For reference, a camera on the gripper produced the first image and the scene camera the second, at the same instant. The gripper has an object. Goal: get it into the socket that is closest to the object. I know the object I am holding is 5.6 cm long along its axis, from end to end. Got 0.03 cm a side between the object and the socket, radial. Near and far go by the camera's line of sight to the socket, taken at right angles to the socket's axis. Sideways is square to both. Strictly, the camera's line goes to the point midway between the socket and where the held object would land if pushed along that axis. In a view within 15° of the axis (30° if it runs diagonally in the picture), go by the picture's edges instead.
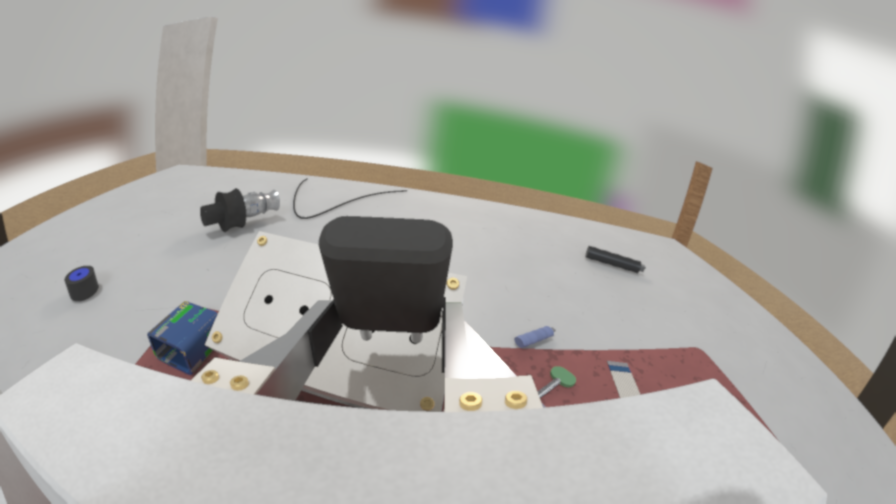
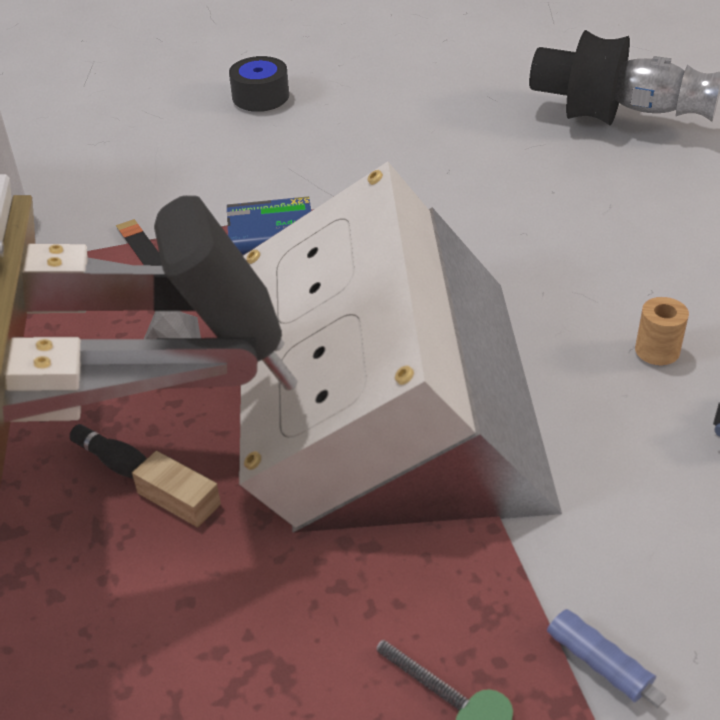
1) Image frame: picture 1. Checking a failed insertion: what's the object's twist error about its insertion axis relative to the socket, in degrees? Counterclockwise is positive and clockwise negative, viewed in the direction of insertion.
12°
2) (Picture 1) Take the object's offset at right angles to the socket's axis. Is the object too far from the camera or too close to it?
Too close to the camera, by 5 mm.
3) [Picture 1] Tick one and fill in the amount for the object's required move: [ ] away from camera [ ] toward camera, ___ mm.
Away from camera, 5 mm
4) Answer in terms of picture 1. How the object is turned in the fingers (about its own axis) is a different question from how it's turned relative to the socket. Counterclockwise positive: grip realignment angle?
-2°
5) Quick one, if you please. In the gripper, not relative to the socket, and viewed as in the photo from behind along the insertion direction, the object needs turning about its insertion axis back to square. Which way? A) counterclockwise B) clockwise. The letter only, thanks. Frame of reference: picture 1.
B
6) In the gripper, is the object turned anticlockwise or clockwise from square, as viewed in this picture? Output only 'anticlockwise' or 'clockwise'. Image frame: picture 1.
anticlockwise
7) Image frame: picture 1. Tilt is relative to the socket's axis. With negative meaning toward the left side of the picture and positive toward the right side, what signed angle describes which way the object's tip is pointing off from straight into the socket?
-4°
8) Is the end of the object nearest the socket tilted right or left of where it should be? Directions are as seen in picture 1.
left
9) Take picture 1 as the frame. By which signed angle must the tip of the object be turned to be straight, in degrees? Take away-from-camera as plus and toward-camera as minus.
+8°
